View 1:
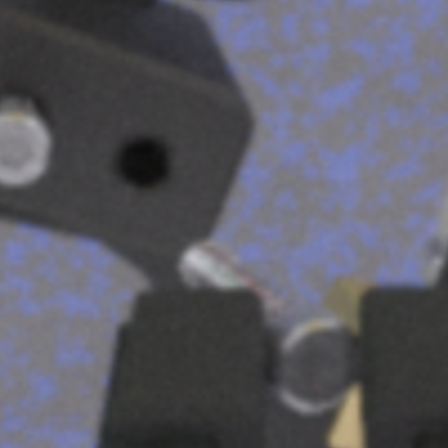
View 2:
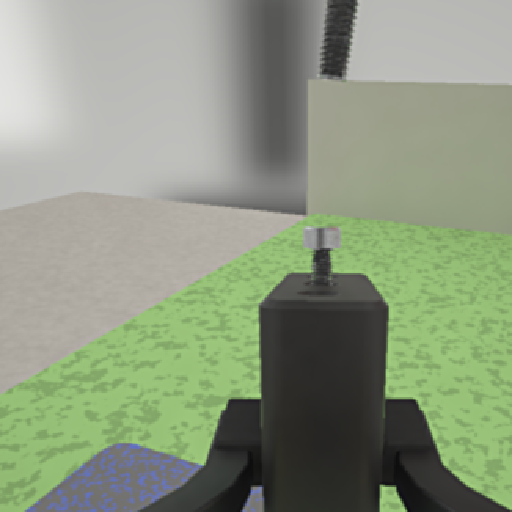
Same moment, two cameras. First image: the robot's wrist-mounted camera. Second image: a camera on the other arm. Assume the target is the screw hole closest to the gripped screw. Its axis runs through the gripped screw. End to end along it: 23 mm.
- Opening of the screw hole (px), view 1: (145, 166)
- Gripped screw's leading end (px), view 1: (205, 265)
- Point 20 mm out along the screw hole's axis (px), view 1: (161, 239)
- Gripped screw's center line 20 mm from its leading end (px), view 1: (304, 352)
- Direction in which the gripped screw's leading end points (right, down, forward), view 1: [-0.39, -0.28, 0.87]
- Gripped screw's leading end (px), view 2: (332, 79)
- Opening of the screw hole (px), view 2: (319, 293)
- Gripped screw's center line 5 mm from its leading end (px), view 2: (338, 32)
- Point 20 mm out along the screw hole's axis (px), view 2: (321, 141)
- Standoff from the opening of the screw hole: 26.7 mm
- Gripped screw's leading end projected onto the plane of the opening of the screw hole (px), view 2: (328, 295)
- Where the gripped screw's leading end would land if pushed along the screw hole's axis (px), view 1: (176, 163)
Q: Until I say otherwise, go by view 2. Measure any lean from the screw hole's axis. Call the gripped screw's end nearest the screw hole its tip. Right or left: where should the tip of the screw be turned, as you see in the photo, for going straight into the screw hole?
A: right
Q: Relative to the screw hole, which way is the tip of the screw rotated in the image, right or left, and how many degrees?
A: Left, 8 degrees
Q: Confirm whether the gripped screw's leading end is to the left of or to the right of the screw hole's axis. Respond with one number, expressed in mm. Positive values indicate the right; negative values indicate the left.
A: 1.3
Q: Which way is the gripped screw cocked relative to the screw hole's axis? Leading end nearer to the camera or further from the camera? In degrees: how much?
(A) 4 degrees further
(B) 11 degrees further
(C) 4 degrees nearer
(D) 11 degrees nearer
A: B
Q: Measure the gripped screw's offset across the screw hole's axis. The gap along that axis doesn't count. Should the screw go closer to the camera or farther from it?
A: Farther
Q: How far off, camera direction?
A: 2.6 mm too close to the camera.
